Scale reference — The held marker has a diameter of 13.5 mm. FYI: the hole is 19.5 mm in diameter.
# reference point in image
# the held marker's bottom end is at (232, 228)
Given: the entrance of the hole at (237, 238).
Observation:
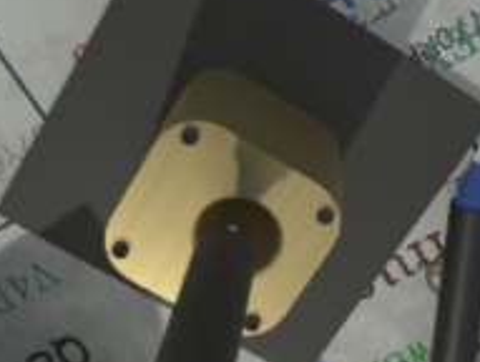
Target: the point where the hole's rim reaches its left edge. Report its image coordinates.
(195, 228)
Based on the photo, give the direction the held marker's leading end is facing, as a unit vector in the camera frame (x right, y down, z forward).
[0.00, -0.38, 0.92]
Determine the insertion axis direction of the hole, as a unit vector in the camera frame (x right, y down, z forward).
[-0.01, -0.39, 0.92]
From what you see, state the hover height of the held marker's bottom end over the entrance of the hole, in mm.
2.1
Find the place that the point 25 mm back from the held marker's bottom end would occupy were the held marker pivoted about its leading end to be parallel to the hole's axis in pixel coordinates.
(220, 275)
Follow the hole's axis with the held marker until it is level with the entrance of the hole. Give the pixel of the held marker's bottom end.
(233, 224)
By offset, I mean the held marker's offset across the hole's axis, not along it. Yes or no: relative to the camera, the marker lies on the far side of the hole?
No
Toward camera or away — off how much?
3.1 mm toward the camera.
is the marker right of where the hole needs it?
no
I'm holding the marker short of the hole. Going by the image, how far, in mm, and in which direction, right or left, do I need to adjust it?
1.6 mm, right
